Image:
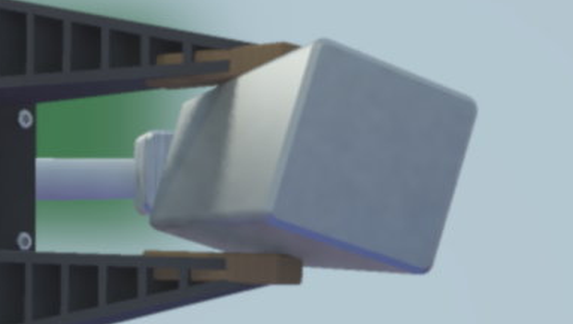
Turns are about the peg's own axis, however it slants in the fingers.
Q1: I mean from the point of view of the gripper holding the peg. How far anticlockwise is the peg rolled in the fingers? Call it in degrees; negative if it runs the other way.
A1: 15.9
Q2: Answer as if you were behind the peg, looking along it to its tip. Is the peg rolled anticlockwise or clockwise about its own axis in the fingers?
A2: anticlockwise
